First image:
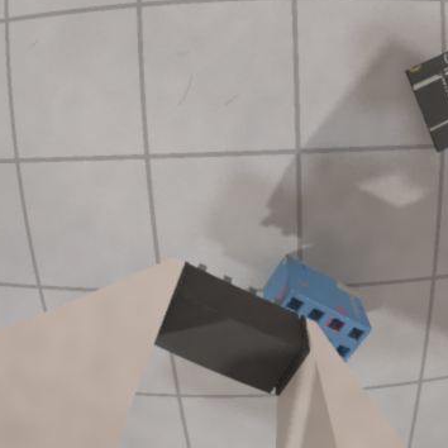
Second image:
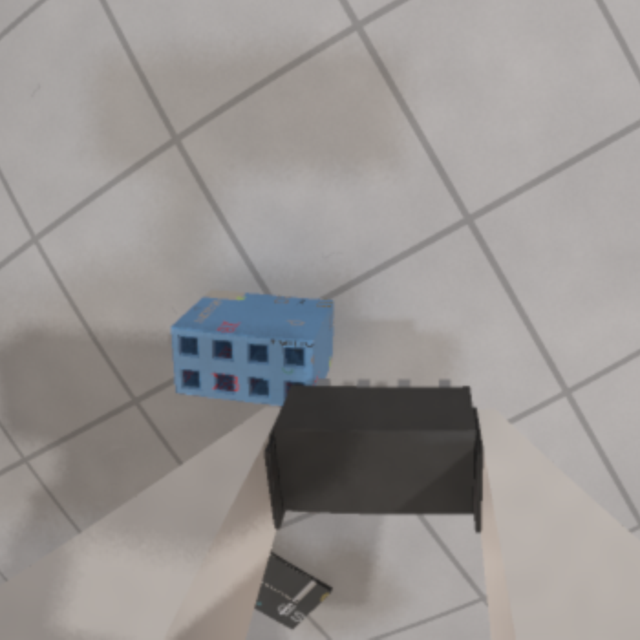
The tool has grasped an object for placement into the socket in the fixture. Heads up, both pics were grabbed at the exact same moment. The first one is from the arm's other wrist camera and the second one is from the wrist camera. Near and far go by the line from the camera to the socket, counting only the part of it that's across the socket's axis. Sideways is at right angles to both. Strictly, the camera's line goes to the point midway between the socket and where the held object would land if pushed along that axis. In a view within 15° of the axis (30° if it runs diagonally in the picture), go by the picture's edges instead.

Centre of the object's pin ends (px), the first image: [233, 295]
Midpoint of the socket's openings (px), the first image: [319, 329]
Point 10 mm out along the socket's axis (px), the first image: [322, 346]
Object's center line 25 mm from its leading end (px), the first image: [226, 342]
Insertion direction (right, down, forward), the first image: [-0.04, -0.18, 0.98]
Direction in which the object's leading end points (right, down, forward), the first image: [-0.02, -0.17, 0.99]
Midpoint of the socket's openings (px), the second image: [240, 369]
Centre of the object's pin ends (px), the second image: [384, 402]
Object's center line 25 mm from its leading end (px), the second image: [375, 467]
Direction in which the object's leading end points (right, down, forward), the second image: [-0.02, -0.17, 0.99]
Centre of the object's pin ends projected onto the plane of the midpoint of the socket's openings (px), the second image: [387, 386]
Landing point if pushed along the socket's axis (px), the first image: [234, 284]
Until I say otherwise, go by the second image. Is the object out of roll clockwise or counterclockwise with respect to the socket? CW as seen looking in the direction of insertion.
Counterclockwise
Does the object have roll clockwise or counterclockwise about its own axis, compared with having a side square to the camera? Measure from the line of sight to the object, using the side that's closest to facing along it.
Counterclockwise
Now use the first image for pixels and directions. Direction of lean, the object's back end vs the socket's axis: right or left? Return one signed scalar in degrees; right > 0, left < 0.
-1
